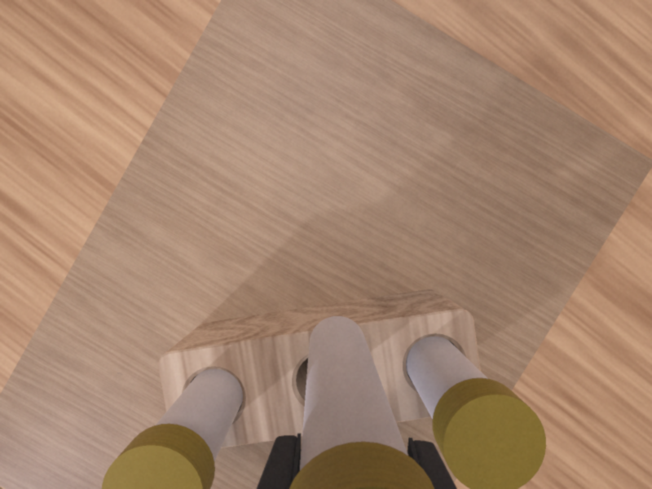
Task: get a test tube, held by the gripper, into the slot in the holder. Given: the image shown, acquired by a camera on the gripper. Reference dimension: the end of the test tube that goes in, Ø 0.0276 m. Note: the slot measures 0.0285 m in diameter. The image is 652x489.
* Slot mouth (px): [324, 381]
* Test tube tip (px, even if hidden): [337, 342]
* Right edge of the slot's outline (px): [352, 381]
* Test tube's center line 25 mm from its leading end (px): [339, 360]
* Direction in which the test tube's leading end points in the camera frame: [-0.02, -0.07, 1.00]
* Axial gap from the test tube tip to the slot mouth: 0.4 mm
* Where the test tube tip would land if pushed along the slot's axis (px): [337, 342]
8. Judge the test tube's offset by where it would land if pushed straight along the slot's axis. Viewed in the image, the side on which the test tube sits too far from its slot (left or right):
Right
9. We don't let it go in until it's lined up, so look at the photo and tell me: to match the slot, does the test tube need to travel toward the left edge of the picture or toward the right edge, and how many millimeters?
Toward the left edge, 7.2 mm
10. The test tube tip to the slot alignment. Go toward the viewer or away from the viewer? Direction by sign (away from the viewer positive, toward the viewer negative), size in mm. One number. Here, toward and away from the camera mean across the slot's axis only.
19.7
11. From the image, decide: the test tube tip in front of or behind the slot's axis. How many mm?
In front, 19.7 mm
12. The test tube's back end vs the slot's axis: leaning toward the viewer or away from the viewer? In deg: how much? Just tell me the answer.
Away, 1°
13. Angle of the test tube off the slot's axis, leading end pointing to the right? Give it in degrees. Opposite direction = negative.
-1
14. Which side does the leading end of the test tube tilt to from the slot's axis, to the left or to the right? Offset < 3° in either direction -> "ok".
ok
